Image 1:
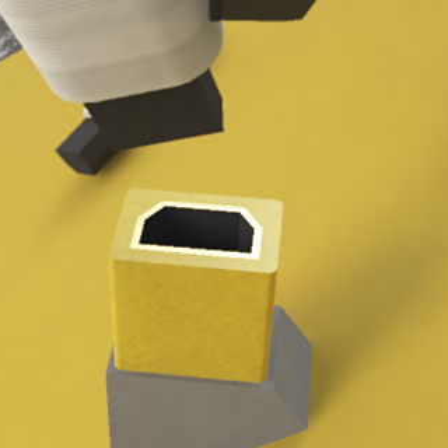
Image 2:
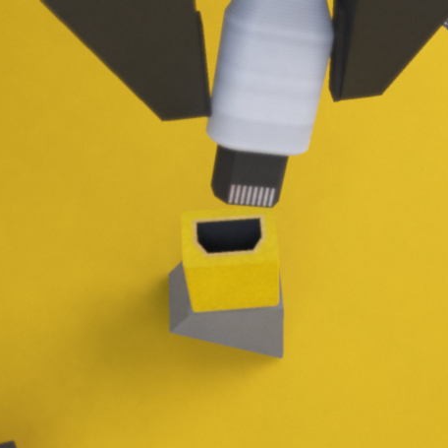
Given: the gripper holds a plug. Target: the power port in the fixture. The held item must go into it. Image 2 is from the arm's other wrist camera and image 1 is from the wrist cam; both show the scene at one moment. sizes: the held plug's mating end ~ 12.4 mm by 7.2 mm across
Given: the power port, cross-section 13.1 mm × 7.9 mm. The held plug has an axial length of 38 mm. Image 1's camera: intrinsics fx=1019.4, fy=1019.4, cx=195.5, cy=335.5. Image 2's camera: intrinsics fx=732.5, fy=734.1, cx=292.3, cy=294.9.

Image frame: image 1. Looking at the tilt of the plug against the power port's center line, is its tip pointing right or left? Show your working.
Tip at [168, 115]
10 mm back along its center line: [138, 59]
If it were straight, that would be at [168, 29]
The difference has a component of 28.4 px left
At about 9.87 px/mm, that's 28.4 / 9.87 = 2.9 mm
Its tail end leans asin(2.9 / 10) = 17° that way, so its tip points right
So: Right
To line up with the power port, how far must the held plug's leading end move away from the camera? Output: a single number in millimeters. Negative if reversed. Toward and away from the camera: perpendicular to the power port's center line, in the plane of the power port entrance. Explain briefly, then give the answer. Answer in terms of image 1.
Image 1: tip at [168, 115], power port at [198, 228]
Image 2: tip at [245, 197], power port at [229, 236]
Let g be the gap along the axis, d the offset away from image 1's camera, and s the offset to the right in image 1
s ≈ -3.5 mm
In image 1 it looks 12.2 mm out along the axis: 0.8 g + 0.61 d + 0.01 s = 12.2
In image 2 it looks 6.7 mm out along the axis: 0.58 g - 0.81 d - 0.08 s = 6.7
Solving: g = 13.8 mm, d = 2.0 mm
So: -2.0
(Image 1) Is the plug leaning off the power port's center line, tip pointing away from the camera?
Yes
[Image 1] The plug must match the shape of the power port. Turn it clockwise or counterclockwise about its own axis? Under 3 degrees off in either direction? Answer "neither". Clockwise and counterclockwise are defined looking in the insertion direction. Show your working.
Across its tip, its midline runs from [115, 125] to [223, 105]
Matched to the power port, that would run from [115, 121] to [223, 109]
So it's rolled about 5° counterclockwise
So: Clockwise
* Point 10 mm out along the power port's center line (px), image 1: [200, 156]
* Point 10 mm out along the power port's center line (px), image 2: [226, 205]
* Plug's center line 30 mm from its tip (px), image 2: [278, 33]
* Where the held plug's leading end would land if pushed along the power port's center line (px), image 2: [248, 240]
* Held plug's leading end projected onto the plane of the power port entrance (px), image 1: [168, 218]
